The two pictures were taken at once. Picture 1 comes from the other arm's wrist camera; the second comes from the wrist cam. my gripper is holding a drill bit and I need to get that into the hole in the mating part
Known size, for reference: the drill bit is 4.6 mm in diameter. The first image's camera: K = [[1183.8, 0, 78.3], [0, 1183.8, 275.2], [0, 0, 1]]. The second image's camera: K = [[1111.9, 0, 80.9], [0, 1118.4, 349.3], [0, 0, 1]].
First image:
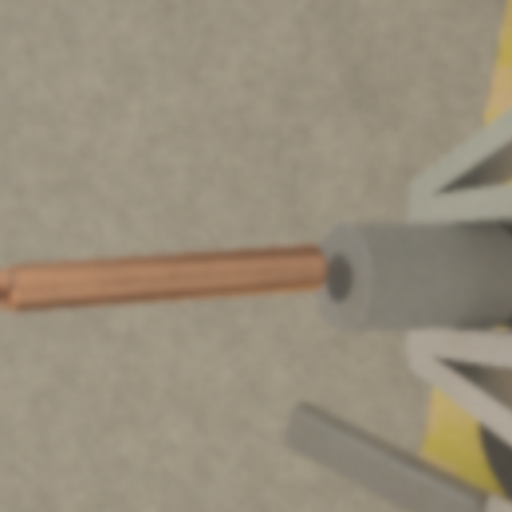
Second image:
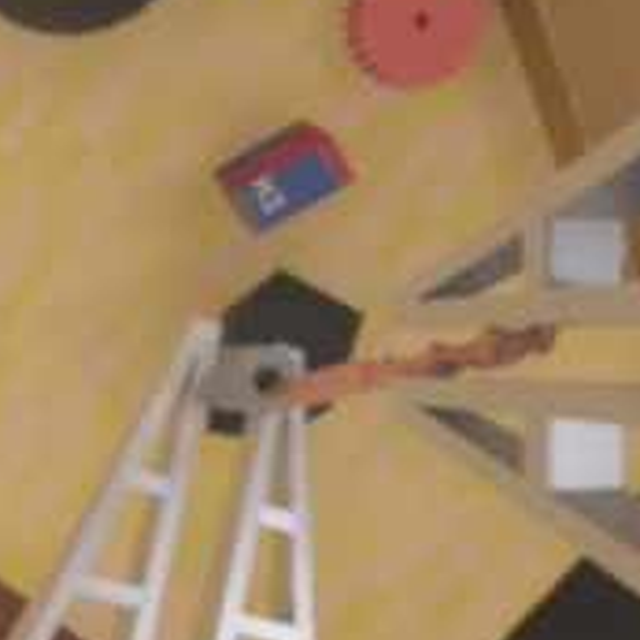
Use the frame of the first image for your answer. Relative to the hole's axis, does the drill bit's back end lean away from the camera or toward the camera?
away
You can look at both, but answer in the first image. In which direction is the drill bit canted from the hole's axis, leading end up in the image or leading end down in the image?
up
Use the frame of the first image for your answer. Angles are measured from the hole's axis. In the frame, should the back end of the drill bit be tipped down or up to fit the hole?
up
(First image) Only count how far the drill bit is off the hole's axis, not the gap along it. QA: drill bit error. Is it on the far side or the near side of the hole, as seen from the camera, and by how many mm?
Near side, 2.3 mm
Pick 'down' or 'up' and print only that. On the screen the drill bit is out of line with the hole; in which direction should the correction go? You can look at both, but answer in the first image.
down
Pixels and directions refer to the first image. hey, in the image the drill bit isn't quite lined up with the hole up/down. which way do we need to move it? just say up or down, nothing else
down
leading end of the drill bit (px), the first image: (320, 266)
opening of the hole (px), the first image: (338, 277)
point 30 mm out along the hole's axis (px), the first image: (54, 282)
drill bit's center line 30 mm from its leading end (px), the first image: (18, 288)
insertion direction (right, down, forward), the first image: [0.95, -0.01, 0.32]
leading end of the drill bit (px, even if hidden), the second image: (279, 396)
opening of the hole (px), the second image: (268, 380)
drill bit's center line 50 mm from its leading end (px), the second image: (446, 358)
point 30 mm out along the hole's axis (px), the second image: (355, 385)
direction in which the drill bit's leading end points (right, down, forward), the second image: [-0.20, 0.13, 0.97]
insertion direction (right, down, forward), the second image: [-0.22, 0.00, 0.97]
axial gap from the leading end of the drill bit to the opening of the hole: 3.4 mm
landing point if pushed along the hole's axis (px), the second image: (271, 395)
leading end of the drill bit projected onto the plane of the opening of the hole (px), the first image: (350, 266)
